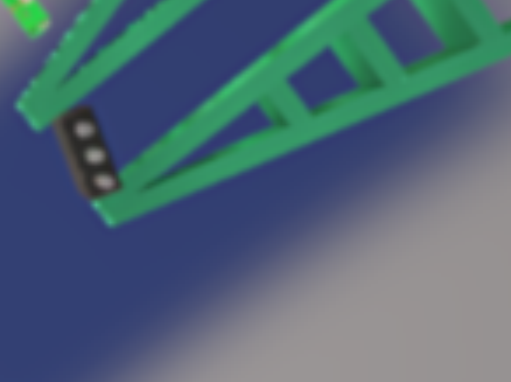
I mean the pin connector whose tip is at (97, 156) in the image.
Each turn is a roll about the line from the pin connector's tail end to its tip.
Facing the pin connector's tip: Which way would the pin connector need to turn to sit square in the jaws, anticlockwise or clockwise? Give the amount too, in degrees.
16 deg anticlockwise
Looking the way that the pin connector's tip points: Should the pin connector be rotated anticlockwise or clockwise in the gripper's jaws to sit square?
clockwise
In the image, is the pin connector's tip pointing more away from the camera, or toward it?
toward
